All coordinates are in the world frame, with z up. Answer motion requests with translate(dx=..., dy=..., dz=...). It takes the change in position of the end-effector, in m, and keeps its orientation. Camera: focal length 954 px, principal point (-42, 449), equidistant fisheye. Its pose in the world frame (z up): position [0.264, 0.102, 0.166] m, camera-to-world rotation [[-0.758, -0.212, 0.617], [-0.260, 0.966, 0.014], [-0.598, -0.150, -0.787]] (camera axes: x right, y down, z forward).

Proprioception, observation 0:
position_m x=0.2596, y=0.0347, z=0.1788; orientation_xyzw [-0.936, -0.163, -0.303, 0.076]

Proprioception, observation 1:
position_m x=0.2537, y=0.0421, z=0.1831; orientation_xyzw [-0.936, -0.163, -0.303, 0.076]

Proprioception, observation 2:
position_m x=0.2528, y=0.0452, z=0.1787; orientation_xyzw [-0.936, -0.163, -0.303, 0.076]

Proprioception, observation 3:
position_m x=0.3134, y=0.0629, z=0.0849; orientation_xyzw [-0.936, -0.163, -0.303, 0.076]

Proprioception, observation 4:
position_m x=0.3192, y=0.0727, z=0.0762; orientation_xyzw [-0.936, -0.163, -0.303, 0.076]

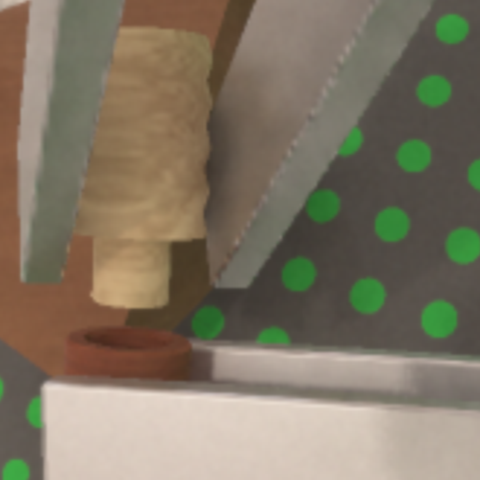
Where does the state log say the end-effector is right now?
x=0.3192, y=0.0727, z=0.0762

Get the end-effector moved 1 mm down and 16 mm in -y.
translate(dx=0.0000, dy=-0.0160, dz=-0.0010)

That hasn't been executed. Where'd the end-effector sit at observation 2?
x=0.2528, y=0.0452, z=0.1787

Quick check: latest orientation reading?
[-0.936, -0.163, -0.303, 0.076]
